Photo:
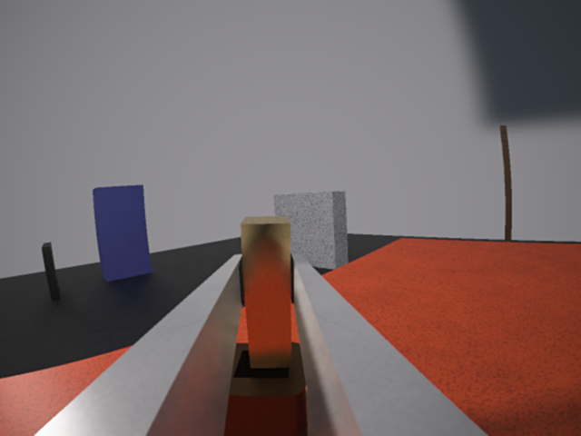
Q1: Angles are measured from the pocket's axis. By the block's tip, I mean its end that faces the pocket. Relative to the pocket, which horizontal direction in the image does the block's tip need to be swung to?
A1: Right
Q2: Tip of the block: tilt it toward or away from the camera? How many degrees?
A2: Toward, 4°
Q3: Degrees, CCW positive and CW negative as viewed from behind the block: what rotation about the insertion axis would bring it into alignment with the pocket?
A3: -5°
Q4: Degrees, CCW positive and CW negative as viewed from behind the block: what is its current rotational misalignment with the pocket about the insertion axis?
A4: 5°
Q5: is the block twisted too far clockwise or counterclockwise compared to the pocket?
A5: counterclockwise
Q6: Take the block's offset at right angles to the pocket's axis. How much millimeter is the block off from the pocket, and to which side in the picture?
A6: 4 mm to the right
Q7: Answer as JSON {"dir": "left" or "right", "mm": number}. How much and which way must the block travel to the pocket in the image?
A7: {"dir": "left", "mm": 4}
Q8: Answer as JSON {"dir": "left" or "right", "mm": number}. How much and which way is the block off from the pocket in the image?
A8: {"dir": "right", "mm": 4}
